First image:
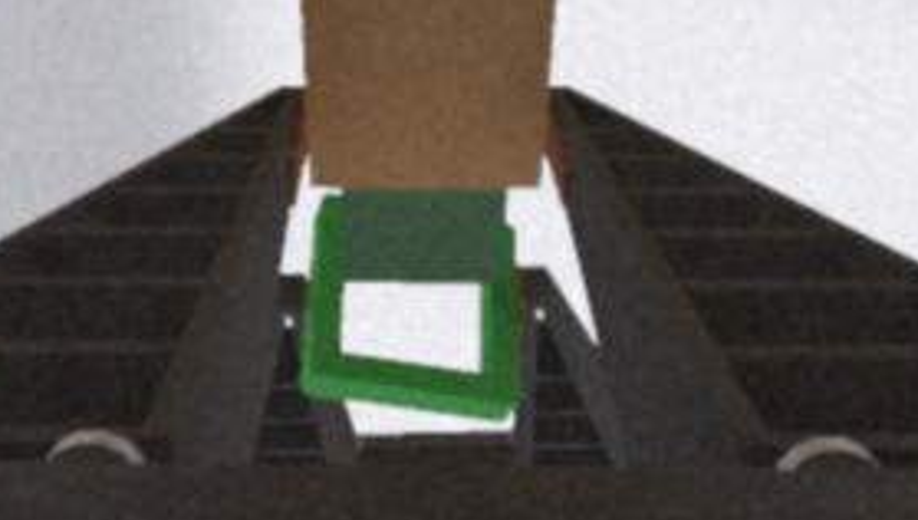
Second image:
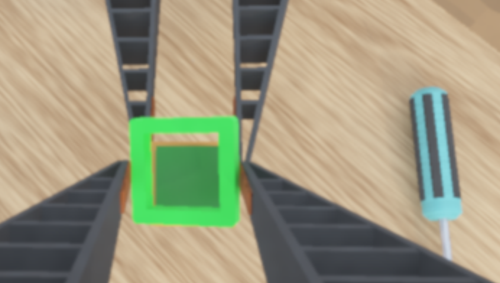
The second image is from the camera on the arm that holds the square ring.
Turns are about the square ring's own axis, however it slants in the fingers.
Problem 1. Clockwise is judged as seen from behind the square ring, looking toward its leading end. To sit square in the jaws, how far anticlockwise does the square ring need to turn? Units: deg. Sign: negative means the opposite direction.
-2

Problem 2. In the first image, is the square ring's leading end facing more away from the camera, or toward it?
Toward

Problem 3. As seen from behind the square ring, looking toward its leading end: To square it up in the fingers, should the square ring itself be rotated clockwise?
Yes

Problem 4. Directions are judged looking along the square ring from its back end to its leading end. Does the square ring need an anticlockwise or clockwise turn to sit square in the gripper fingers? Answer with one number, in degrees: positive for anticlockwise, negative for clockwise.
-2

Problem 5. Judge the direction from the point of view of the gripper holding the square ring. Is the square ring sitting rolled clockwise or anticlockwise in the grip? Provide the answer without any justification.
Anticlockwise
